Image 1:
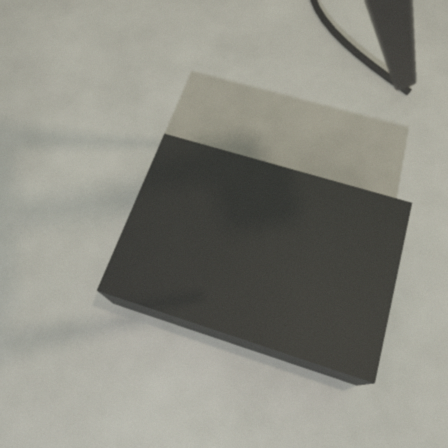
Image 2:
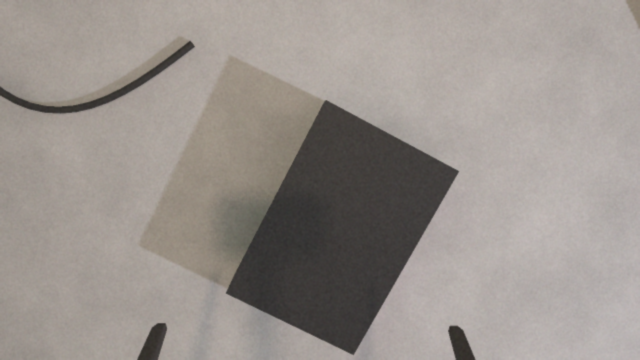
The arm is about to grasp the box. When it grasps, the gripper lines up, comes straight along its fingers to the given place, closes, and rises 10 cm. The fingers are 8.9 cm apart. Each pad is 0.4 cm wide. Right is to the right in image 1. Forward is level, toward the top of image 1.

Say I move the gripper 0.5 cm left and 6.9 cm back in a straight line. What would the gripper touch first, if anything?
Nothing
